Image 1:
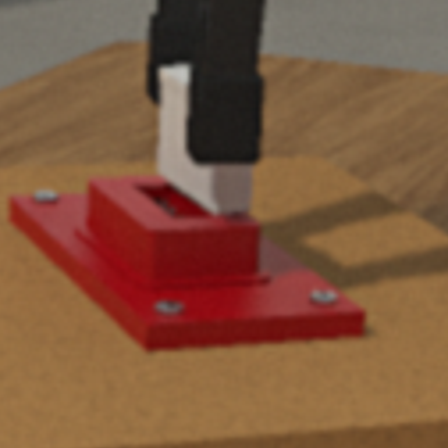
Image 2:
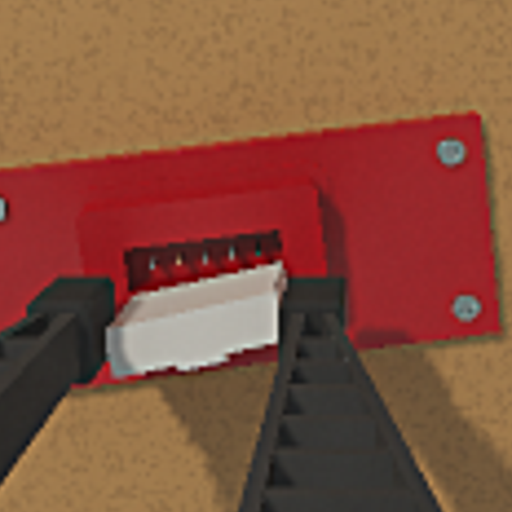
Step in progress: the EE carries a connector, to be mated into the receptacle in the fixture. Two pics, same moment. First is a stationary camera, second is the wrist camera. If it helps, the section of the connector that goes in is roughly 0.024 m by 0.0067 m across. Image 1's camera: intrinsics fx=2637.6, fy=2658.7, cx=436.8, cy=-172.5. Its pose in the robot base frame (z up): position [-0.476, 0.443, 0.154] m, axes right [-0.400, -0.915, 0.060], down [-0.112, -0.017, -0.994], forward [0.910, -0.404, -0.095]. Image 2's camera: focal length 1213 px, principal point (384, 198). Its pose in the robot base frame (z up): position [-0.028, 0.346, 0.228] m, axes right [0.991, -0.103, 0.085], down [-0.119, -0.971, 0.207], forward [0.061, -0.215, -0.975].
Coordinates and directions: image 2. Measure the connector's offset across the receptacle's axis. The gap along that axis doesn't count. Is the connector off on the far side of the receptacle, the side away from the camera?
Yes
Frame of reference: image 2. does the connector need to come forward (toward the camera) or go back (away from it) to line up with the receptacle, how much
forward, 5.3 mm
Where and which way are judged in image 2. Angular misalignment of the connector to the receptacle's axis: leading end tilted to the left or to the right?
right
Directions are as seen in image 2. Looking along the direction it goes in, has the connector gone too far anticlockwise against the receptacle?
Yes
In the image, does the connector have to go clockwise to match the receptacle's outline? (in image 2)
Yes.
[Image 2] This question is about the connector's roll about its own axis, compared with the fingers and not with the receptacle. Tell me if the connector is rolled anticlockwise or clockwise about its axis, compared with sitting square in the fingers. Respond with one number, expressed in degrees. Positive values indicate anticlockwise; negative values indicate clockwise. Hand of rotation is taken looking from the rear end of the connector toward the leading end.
+13
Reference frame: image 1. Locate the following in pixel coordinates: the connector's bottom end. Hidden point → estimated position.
(203, 192)
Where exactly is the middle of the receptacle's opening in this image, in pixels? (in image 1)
(172, 200)
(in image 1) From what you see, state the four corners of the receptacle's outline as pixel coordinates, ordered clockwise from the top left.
(131, 185), (170, 183), (215, 217), (174, 219)
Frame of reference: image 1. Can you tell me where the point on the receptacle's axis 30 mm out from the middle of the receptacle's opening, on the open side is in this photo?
(181, 30)
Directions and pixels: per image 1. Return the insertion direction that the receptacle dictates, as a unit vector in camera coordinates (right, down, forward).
[-0.06, 0.99, 0.10]
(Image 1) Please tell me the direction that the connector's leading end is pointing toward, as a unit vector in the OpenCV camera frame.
[-0.07, 0.98, 0.18]
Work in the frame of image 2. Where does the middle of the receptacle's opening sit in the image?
(204, 262)
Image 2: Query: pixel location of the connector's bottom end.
(213, 299)
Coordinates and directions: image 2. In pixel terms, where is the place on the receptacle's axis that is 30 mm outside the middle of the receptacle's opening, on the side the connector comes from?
(191, 320)
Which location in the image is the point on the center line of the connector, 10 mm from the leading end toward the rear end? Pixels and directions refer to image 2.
(203, 317)
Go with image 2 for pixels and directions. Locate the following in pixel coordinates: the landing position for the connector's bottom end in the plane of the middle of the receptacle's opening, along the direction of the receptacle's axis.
(213, 296)
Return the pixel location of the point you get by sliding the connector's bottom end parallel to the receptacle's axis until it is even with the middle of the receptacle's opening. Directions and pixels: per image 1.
(203, 198)
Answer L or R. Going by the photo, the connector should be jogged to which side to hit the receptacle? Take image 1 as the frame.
L
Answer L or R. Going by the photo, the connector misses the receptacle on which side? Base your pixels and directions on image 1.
R
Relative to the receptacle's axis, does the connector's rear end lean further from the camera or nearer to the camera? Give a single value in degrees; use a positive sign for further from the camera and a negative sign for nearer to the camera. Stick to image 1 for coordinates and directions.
-5
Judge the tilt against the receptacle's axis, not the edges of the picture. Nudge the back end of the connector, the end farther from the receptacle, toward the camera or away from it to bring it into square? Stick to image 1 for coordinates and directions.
Away from it
